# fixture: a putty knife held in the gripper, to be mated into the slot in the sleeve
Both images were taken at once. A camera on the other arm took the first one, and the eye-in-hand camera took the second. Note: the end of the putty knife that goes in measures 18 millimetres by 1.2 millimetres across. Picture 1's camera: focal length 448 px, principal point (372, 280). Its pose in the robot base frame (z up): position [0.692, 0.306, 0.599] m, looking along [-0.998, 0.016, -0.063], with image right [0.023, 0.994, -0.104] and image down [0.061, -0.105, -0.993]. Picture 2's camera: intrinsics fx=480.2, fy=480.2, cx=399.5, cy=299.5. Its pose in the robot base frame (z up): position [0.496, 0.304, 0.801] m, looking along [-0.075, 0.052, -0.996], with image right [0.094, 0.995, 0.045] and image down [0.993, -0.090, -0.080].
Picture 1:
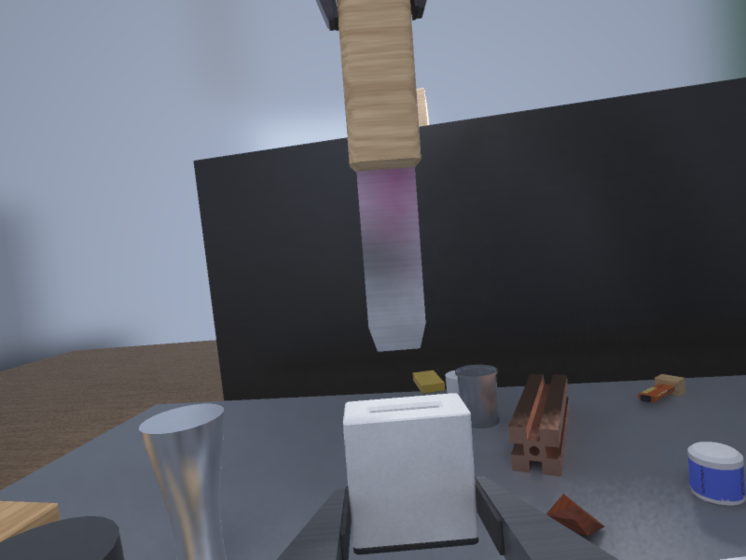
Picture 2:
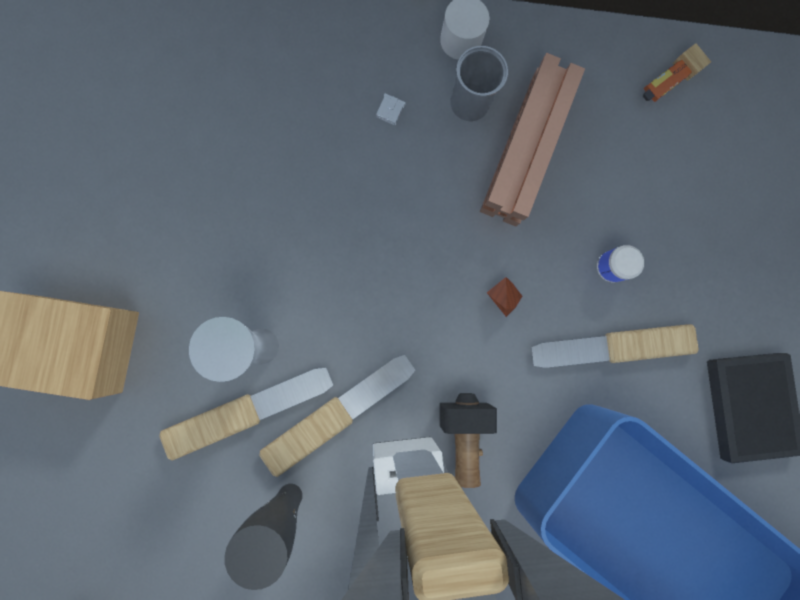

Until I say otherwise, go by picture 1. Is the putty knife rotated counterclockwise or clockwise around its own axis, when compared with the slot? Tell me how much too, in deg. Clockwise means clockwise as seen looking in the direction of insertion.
0 degrees

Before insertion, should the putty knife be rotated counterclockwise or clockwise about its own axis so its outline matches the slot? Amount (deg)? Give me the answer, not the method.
0 degrees

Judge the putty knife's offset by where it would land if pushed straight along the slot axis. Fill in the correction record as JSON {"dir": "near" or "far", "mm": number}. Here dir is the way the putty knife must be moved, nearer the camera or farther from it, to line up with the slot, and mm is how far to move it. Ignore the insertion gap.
{"dir": "near", "mm": 13.7}

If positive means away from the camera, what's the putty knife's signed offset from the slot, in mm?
+13.7 mm
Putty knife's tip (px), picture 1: (398, 349)
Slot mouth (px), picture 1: (404, 407)
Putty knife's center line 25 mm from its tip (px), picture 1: (393, 271)
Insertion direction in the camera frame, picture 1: [0.08, 1.00, 0.06]
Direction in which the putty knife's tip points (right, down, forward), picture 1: [0.08, 1.00, 0.06]
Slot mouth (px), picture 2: (409, 472)
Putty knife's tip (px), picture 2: (410, 451)
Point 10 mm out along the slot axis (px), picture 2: (411, 478)
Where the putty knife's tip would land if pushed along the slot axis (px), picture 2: (408, 445)
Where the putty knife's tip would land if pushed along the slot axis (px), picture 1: (402, 392)
